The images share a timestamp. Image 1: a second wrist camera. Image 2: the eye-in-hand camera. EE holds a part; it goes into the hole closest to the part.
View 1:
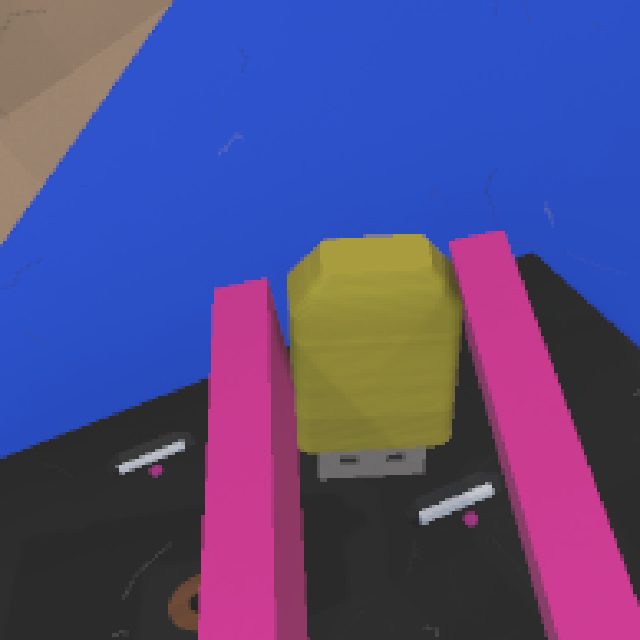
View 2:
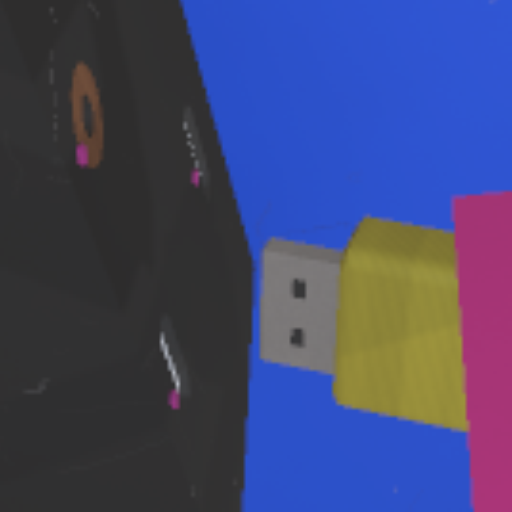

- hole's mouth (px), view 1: (454, 496)
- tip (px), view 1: (369, 463)
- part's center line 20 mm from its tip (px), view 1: (372, 369)
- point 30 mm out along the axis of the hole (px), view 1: (417, 326)
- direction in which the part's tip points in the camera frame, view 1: [0.05, 0.75, 0.66]
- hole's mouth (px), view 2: (176, 360)
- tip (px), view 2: (266, 294)
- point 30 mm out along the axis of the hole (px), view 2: (438, 335)
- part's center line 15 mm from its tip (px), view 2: (401, 321)
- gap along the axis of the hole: 12 mm
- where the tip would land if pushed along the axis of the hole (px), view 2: (152, 305)
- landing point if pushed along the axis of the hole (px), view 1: (386, 530)
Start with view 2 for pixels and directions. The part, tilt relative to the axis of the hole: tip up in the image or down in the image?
up
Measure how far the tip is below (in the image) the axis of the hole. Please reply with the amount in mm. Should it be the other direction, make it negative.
-6
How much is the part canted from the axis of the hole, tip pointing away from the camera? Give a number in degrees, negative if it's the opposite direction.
6
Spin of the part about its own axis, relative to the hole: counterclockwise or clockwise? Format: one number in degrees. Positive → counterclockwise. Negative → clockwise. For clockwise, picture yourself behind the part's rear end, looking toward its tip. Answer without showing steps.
-17
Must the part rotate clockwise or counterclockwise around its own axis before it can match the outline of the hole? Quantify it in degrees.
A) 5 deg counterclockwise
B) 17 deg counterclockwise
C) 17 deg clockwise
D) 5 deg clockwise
B
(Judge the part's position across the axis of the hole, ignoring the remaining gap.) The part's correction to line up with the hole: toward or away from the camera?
Away
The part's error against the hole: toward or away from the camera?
Toward
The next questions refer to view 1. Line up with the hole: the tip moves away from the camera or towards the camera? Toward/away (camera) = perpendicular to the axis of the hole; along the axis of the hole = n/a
away
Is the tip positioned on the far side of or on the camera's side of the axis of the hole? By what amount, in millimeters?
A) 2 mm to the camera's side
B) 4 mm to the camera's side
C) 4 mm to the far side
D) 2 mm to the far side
B
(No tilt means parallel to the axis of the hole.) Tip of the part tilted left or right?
Left
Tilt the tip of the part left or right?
Right
